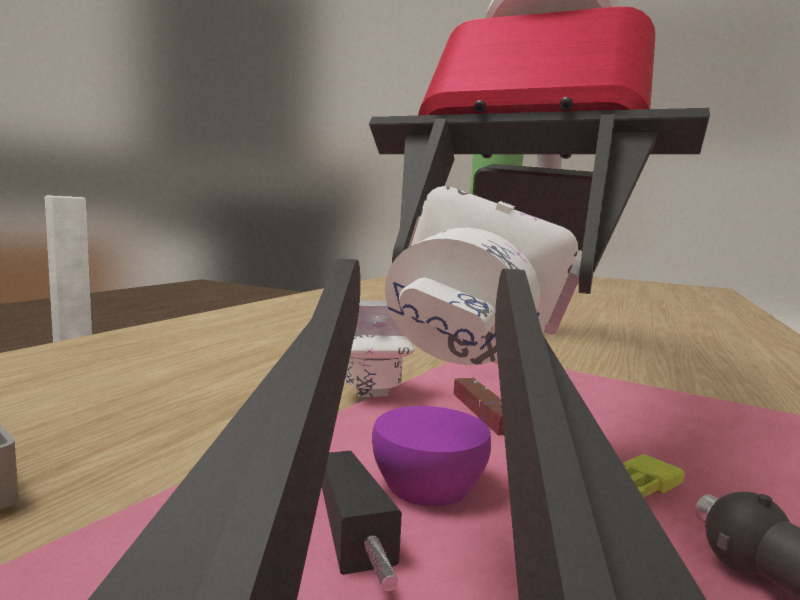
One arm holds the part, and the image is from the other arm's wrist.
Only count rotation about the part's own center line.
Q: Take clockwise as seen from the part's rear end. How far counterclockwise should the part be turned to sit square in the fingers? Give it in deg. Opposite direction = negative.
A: -17
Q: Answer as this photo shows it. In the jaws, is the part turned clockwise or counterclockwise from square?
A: clockwise
